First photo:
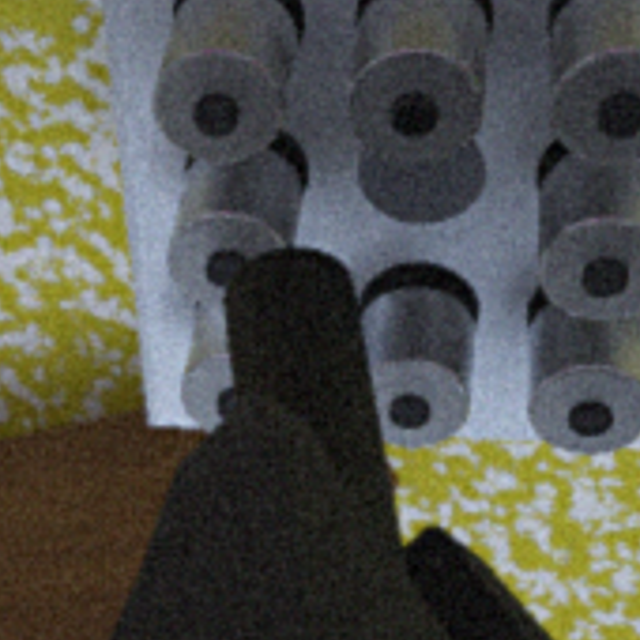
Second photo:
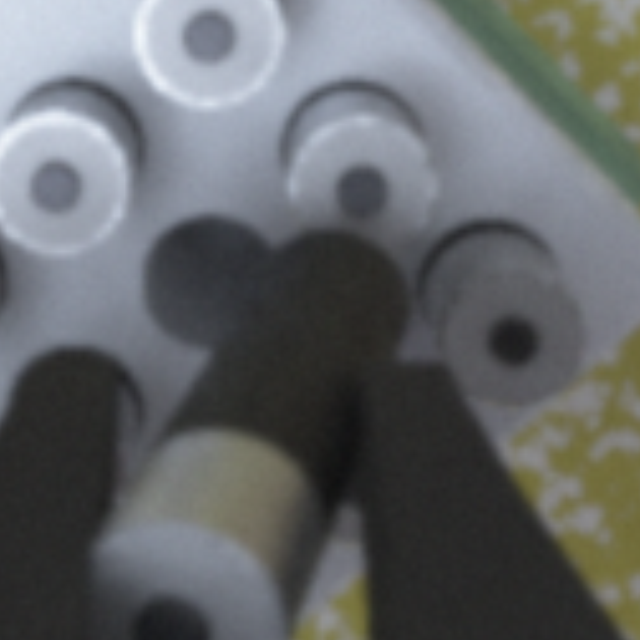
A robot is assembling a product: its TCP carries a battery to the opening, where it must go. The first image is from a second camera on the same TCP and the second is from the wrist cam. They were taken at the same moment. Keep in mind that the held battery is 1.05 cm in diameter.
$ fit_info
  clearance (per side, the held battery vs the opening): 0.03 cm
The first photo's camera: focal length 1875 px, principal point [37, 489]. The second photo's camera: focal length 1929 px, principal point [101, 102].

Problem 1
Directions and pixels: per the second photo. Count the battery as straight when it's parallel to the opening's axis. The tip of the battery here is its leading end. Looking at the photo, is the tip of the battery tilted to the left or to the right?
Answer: To the right.

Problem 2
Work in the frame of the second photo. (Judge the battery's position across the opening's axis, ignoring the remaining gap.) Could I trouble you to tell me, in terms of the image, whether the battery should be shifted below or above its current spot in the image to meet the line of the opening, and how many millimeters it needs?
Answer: Below, 4.7 mm

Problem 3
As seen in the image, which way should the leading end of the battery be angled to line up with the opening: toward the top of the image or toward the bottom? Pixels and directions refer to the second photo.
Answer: bottom

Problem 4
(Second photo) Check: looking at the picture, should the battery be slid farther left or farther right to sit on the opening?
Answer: Farther left

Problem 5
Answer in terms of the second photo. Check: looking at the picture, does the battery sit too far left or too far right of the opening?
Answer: Too far right
